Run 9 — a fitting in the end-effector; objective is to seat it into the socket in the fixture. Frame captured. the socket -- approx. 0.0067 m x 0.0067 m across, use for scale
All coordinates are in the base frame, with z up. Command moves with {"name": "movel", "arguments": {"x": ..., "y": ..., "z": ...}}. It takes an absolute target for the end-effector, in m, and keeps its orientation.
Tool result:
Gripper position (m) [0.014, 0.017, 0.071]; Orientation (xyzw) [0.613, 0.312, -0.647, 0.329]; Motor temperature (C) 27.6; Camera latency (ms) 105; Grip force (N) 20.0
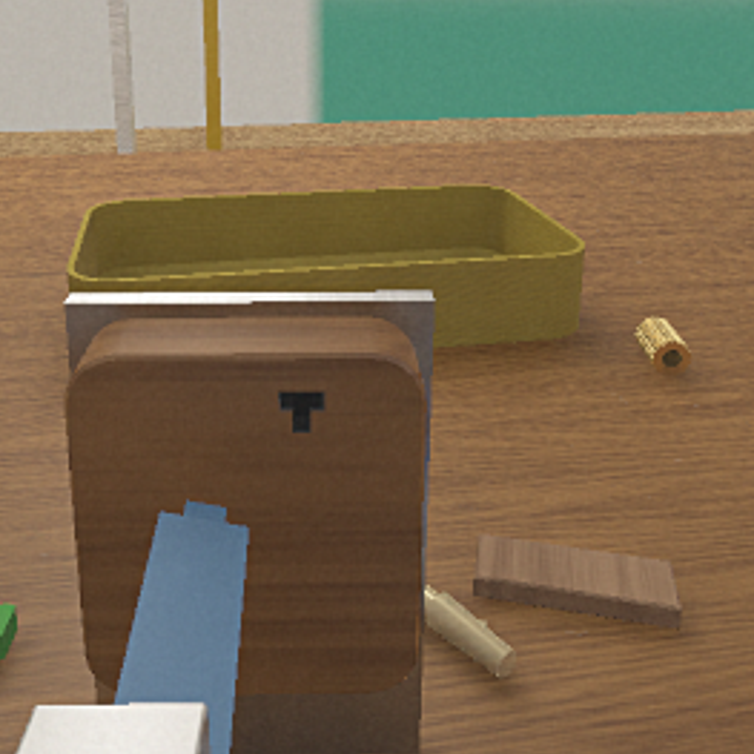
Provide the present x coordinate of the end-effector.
0.014 m
